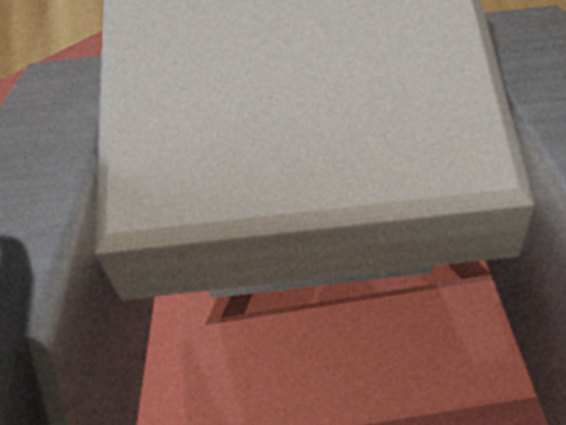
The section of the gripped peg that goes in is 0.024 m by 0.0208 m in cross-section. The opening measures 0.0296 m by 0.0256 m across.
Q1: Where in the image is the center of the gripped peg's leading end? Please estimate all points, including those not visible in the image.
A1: (315, 225)
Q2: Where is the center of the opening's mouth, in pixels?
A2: (342, 220)
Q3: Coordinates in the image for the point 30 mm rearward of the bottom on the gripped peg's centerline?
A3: (298, 80)
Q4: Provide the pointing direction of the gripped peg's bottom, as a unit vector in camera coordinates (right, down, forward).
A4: [0.07, 0.60, 0.80]
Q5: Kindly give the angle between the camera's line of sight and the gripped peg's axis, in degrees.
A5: 24°
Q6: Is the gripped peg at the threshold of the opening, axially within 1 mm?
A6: yes
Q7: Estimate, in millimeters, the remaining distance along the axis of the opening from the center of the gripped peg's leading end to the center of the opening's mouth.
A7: 0.4 mm
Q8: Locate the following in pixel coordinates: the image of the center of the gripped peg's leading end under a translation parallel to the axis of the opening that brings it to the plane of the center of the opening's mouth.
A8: (315, 227)
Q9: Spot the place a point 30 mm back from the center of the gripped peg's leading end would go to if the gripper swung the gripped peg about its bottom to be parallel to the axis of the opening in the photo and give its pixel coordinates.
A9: (295, 71)
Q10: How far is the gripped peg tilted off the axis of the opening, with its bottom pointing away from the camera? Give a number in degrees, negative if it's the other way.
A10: +2
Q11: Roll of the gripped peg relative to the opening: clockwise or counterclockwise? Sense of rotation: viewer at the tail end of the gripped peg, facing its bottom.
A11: clockwise
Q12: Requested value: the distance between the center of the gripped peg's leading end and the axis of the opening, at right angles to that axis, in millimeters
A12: 3.2 mm
